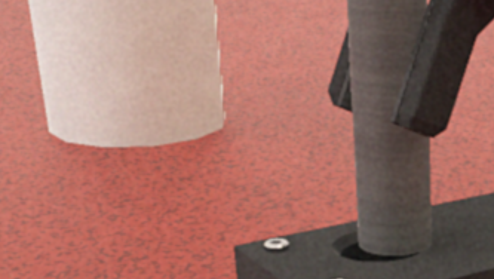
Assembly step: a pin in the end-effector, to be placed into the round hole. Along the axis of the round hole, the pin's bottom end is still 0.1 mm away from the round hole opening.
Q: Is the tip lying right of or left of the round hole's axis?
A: Right
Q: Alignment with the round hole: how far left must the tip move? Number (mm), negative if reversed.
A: +3
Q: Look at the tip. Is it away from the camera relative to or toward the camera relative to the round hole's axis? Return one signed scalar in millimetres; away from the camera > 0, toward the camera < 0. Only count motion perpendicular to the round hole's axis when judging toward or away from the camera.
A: +1
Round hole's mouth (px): (378, 245)
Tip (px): (395, 242)
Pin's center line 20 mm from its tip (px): (391, 131)
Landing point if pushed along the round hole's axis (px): (395, 243)
